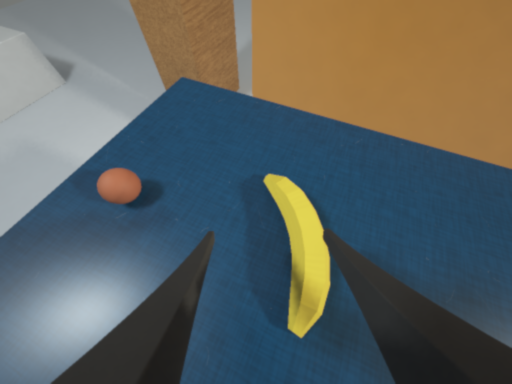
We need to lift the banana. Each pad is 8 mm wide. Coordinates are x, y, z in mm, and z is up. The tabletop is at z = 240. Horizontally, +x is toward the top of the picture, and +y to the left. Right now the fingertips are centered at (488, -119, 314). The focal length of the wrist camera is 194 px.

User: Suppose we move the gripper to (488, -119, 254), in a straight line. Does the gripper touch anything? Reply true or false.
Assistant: true

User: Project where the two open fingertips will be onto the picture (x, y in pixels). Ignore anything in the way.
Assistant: (226, 256) and (302, 254)

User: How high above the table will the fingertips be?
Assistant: 14 mm
